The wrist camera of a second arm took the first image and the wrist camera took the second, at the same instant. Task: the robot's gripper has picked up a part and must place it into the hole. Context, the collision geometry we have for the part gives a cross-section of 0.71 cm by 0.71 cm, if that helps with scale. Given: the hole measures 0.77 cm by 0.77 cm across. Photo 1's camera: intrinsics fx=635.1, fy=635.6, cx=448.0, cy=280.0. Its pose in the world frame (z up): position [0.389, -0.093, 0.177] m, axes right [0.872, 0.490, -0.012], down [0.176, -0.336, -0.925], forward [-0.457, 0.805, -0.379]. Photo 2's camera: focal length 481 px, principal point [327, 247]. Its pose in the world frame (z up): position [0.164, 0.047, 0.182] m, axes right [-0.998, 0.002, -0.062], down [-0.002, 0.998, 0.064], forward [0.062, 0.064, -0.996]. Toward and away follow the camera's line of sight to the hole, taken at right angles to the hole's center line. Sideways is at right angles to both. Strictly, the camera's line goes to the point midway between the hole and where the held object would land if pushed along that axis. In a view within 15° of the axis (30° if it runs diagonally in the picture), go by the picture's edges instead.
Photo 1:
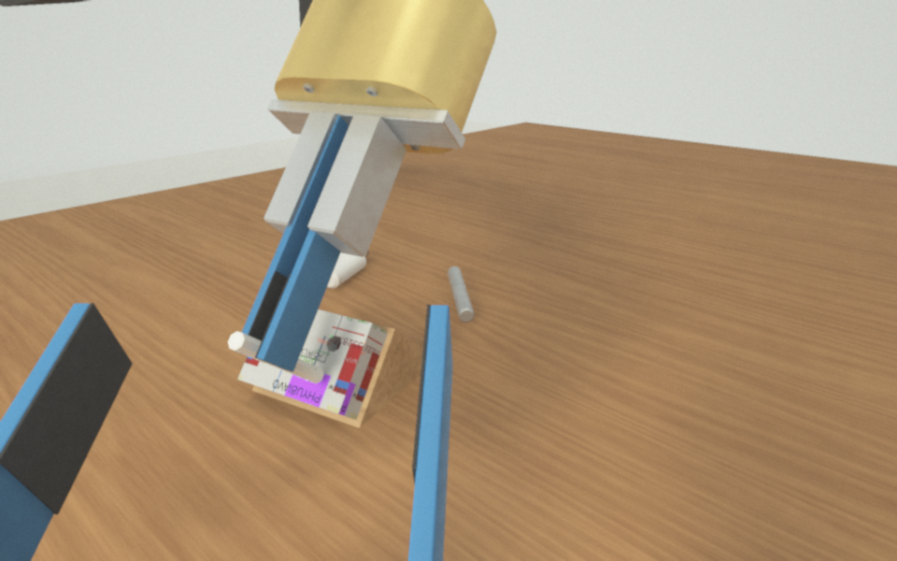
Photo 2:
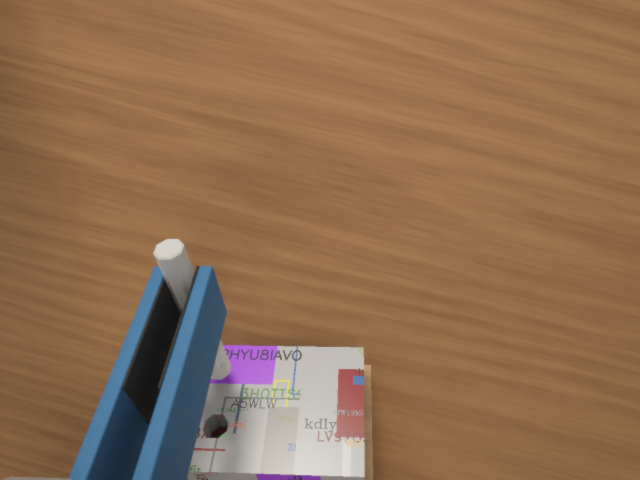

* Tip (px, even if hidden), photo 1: [317, 375]
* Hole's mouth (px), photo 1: [333, 343]
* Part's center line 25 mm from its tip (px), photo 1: [285, 362]
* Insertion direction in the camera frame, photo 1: [0.37, 0.36, 0.85]
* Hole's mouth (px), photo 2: [215, 425]
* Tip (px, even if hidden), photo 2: [220, 370]
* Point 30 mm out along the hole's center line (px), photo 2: [193, 377]
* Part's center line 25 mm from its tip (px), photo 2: [201, 326]
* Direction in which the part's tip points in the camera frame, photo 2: [0.06, 0.70, 0.71]
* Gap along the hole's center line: 0.48 cm
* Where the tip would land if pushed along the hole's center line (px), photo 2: [222, 377]
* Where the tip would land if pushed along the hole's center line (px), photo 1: [322, 378]
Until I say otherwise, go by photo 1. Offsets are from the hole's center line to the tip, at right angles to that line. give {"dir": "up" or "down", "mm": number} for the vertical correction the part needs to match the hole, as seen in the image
{"dir": "up", "mm": 16.6}
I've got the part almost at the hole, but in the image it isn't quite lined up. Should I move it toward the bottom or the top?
top
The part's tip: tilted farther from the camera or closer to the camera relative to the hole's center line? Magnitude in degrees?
1° farther
